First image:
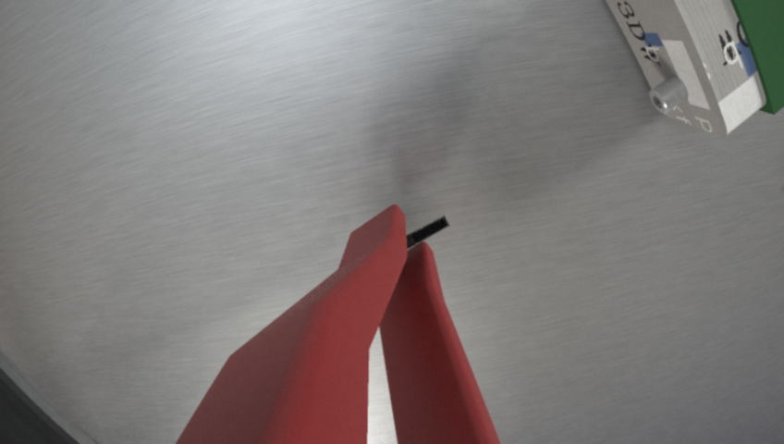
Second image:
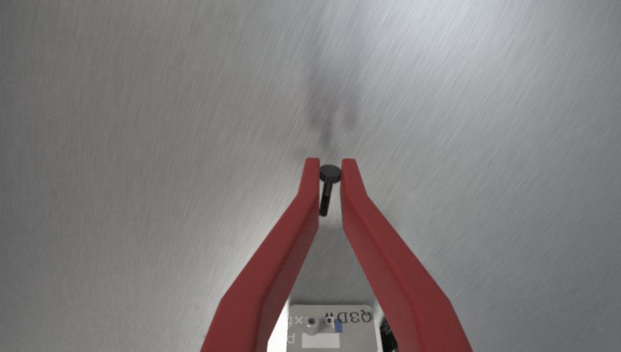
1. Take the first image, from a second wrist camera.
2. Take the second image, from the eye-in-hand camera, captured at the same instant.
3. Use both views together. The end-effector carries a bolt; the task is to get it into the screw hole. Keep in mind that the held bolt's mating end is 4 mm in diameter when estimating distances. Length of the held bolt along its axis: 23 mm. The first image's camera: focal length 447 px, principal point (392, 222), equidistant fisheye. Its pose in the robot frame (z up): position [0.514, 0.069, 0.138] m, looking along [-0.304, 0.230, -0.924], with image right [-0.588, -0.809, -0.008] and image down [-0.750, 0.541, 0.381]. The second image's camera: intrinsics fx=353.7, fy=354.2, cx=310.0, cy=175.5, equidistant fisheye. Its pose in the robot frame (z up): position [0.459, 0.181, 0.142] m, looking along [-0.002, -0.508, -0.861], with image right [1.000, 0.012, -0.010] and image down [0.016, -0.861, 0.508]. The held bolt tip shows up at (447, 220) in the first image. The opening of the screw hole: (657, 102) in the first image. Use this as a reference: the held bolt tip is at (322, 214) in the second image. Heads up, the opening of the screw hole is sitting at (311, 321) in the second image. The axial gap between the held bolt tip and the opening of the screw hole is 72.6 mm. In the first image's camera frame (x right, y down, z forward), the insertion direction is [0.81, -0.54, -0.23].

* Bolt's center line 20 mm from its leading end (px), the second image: (329, 176)
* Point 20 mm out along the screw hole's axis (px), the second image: (312, 299)
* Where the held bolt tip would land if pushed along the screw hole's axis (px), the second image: (318, 313)
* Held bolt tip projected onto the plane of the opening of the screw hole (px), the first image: (643, 89)

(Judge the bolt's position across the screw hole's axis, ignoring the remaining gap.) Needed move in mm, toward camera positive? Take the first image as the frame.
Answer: 3.5 mm

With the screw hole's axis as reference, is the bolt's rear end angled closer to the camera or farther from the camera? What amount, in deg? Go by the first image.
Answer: Closer, 4°

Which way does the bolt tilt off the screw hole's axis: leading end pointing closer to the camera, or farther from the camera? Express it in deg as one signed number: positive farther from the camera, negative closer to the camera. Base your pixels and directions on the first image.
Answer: 4

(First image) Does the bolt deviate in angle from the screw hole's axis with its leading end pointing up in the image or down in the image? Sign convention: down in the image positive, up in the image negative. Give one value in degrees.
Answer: 5
